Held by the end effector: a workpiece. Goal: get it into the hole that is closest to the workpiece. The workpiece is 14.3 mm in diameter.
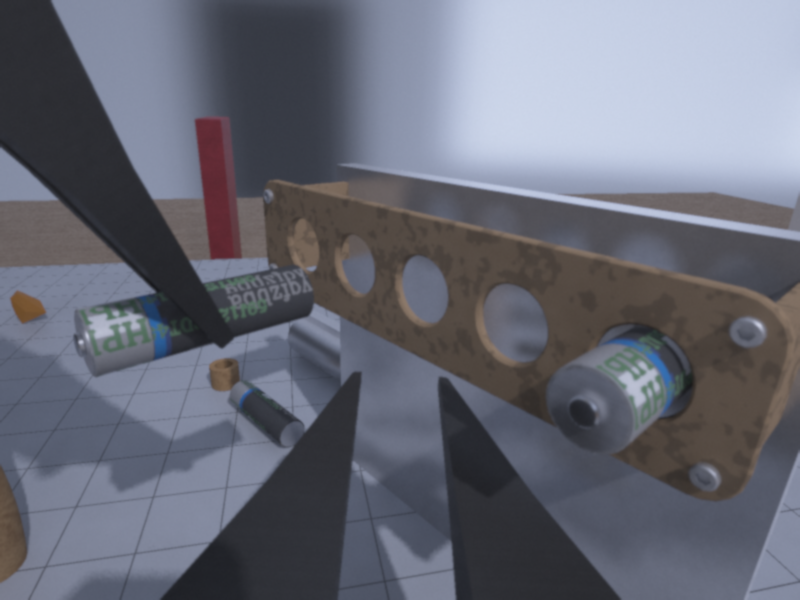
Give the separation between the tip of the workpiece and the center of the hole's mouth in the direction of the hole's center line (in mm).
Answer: 17.1

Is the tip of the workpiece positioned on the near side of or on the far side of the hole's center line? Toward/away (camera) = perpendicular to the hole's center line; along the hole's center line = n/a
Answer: far side

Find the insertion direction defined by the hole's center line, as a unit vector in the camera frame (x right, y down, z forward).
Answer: [0.74, -0.22, 0.63]

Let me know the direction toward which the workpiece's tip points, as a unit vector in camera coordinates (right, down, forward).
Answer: [0.74, -0.22, 0.63]

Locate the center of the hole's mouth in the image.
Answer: (353, 265)

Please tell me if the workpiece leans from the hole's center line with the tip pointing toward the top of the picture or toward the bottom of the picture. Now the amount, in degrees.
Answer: 0°

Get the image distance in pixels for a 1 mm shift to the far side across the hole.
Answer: 2.1

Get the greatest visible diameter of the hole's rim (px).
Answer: 61

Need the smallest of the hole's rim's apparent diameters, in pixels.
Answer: 35

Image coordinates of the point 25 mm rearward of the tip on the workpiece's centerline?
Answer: (206, 313)

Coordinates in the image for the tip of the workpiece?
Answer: (300, 290)

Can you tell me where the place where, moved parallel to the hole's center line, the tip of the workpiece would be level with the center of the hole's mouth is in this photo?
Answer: (352, 278)
